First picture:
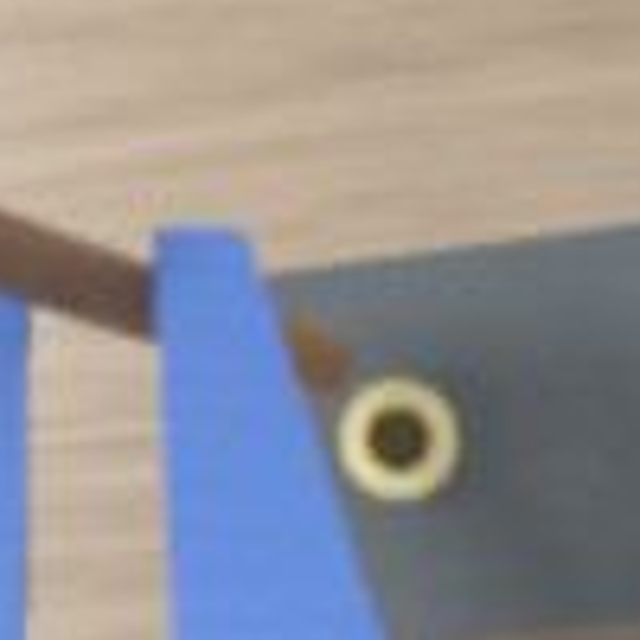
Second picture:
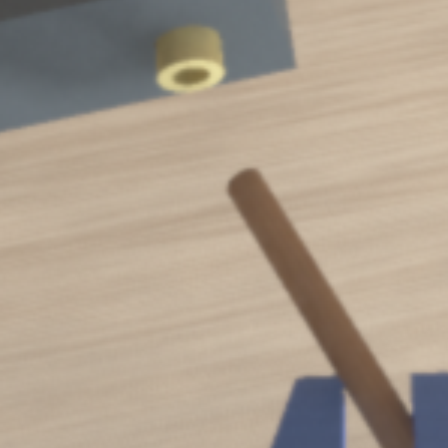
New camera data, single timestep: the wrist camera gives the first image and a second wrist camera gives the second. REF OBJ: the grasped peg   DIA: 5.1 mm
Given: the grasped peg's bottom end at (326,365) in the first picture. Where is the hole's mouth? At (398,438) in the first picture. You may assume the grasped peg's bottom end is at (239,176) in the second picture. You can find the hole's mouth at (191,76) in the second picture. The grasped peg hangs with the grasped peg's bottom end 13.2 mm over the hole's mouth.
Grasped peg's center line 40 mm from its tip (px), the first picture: (29,262)
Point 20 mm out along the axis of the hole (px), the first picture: (391,426)
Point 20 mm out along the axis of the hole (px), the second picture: (204,219)
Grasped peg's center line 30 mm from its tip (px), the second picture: (366,382)
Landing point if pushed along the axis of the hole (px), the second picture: (229,86)
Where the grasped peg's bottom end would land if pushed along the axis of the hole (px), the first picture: (335,377)
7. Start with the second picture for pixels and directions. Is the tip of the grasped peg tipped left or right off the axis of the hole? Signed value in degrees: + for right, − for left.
-25
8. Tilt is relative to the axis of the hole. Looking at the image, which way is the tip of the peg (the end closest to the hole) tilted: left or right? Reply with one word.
left
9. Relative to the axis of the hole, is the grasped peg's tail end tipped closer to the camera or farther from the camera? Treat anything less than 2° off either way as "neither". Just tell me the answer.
Farther
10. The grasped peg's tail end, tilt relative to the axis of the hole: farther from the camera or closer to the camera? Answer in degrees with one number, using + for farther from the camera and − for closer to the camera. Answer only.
5
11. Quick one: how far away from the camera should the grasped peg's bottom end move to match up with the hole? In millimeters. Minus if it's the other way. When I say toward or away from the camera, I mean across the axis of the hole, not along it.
-4.6
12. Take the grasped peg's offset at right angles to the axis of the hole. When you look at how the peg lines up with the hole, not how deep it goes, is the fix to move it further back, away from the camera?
No
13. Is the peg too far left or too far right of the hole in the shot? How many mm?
Right, 5.2 mm
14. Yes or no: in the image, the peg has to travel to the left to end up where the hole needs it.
Yes
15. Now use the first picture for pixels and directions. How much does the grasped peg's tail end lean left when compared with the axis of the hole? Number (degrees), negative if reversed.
24
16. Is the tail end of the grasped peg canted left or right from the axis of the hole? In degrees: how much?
Left, 24°
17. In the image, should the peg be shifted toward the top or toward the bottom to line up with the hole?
Toward the bottom
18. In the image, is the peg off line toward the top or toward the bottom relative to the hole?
Toward the top
